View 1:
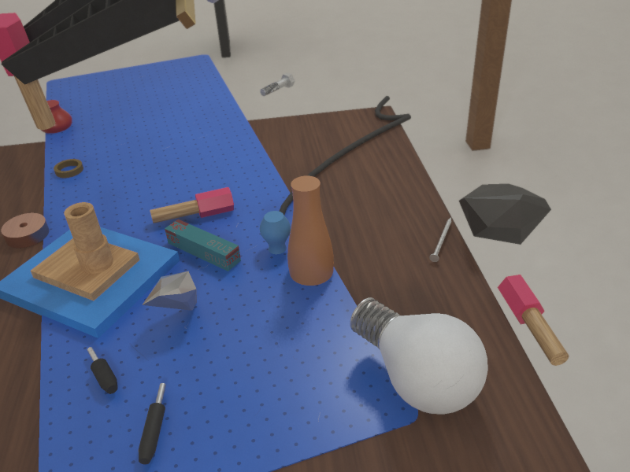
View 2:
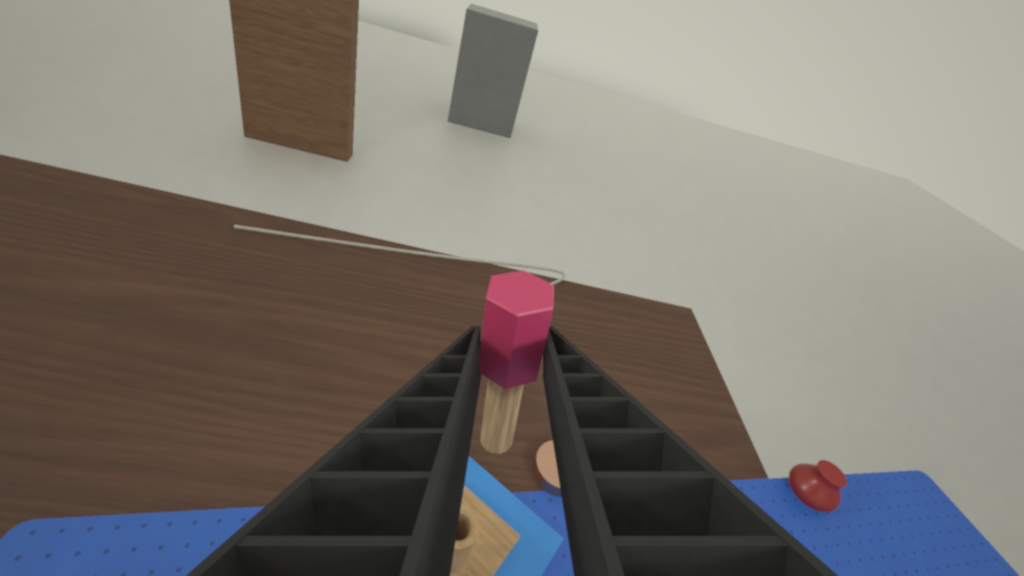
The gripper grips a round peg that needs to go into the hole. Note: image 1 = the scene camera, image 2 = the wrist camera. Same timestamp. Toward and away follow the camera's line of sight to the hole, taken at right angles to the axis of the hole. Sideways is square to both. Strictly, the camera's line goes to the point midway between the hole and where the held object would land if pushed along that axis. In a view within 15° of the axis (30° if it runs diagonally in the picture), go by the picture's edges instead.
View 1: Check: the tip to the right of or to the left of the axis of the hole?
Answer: Left
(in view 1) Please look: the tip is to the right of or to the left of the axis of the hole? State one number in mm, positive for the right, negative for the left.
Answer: -1.8
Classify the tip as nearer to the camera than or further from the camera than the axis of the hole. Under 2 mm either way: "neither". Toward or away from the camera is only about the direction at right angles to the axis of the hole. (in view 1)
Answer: Further
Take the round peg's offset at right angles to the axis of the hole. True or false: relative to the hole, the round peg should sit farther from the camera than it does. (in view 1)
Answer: False
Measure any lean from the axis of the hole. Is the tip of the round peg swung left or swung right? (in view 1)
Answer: It's swung right.
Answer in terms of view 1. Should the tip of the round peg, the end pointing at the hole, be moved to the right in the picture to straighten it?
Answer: No
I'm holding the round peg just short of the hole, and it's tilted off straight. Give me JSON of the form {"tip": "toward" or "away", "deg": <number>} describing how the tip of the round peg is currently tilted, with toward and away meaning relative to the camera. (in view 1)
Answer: {"tip": "away", "deg": 7}
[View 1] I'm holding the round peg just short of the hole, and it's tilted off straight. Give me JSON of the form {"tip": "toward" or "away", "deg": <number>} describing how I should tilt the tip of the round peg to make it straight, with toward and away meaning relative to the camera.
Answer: {"tip": "toward", "deg": 7}
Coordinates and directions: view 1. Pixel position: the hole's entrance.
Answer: [78, 210]
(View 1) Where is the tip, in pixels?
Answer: [45, 124]
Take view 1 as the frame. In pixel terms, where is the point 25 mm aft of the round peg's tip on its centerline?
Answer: [31, 91]
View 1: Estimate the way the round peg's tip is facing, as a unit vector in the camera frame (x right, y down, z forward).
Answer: [0.04, 0.71, 0.71]
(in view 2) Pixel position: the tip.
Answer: [496, 439]
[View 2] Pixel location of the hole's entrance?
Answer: [458, 525]
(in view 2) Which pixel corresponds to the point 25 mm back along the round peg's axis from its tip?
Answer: [503, 397]
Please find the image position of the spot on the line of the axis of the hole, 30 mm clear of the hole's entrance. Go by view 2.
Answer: [471, 494]
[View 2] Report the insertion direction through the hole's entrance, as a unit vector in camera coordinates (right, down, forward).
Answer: [-0.25, 0.76, 0.60]
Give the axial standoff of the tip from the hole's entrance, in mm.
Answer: 68.4
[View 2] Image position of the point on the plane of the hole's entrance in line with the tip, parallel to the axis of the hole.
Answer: [463, 520]
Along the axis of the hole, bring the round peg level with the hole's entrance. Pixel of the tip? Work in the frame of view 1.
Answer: [75, 209]
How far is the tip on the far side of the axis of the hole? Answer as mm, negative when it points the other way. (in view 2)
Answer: 3.0
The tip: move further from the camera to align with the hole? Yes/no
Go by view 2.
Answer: No
